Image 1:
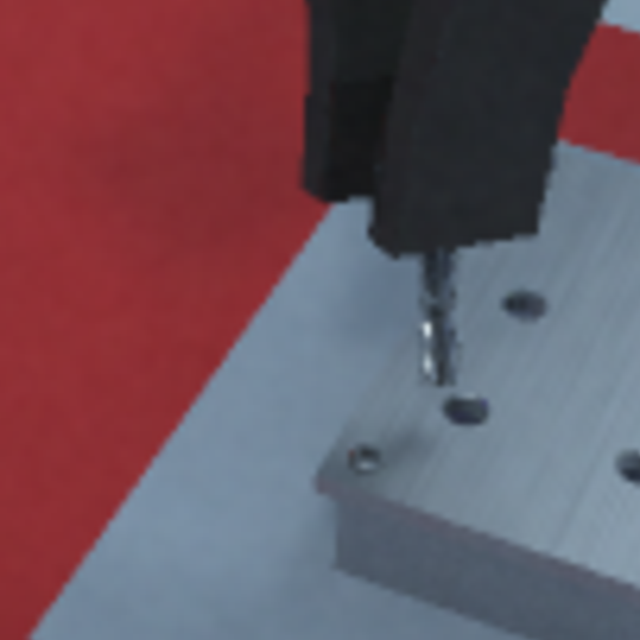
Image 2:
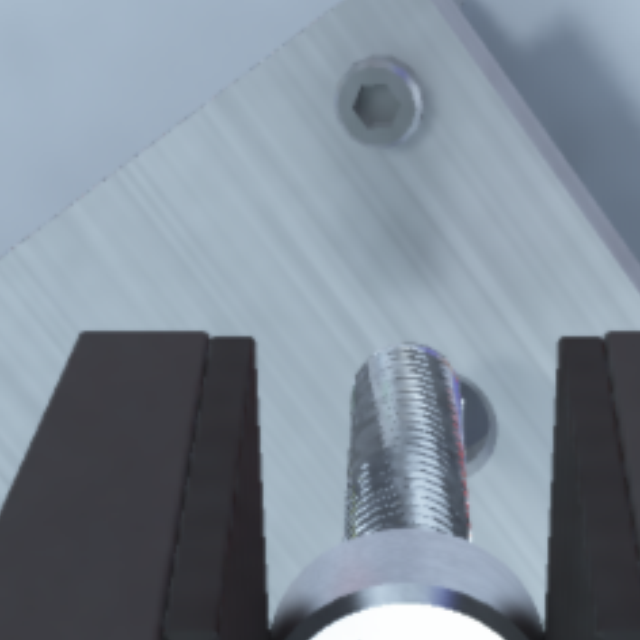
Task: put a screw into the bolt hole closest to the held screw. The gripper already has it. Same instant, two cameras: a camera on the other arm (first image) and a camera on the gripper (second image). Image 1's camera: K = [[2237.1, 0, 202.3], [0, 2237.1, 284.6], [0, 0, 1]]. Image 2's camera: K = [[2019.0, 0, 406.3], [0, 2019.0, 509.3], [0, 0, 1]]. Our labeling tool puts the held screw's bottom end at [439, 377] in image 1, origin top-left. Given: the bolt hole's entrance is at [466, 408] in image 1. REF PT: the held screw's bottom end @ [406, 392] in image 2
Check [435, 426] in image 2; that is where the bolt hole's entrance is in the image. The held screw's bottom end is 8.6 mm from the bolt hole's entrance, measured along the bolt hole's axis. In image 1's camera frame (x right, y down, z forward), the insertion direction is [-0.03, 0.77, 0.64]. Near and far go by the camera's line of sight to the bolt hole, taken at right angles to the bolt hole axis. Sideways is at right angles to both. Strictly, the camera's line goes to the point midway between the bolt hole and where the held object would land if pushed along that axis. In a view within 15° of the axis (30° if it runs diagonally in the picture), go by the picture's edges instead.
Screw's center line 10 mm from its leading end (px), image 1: [438, 318]
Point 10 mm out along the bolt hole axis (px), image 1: [473, 358]
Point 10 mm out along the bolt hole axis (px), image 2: [401, 497]
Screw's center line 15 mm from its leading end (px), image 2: [406, 510]
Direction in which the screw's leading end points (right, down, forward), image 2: [0.00, -0.43, 0.90]
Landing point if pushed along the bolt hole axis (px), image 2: [436, 336]
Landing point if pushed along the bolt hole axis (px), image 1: [434, 420]
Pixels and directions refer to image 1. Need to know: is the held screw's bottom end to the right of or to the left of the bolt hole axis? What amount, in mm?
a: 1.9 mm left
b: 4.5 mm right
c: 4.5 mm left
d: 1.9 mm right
c
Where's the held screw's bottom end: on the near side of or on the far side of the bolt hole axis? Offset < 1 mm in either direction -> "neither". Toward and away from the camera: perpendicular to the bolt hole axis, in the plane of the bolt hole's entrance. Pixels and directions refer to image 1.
Near side
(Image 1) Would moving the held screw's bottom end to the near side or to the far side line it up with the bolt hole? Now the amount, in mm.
3.5 mm to the far side
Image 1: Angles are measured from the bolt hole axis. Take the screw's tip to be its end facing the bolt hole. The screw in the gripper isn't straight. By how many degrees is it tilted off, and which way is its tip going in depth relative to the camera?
9°, tip toward the camera
